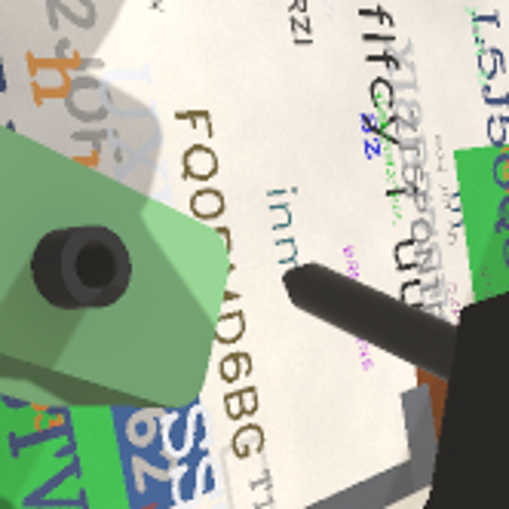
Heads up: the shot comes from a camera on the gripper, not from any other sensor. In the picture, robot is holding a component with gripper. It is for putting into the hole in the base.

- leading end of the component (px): [290, 277]
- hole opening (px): [97, 266]
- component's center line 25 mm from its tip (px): [423, 340]
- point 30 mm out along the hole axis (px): [245, 253]
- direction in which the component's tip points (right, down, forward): [-0.75, -0.32, 0.58]
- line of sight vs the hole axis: 37.4°
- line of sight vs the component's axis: 41.9°
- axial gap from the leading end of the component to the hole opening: 37.6 mm
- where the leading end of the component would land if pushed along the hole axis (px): [100, 290]
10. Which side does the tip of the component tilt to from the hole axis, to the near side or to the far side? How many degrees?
far side, 8.1°
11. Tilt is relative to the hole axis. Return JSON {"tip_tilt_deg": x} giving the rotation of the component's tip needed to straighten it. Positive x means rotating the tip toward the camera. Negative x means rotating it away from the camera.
{"tip_tilt_deg": 8.1}
